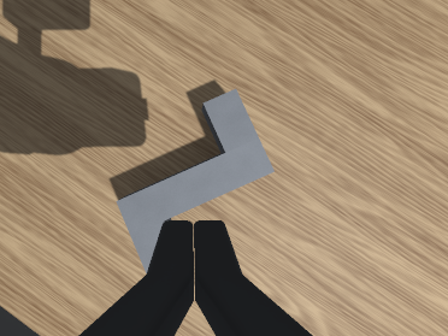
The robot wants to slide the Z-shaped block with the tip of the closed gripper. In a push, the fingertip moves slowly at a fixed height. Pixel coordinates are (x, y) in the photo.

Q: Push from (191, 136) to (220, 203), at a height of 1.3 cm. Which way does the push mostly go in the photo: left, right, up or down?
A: down

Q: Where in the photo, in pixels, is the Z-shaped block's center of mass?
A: (194, 184)

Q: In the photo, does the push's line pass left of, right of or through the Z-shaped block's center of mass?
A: Right of it

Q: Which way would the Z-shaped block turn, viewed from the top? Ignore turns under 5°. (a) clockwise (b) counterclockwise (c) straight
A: a
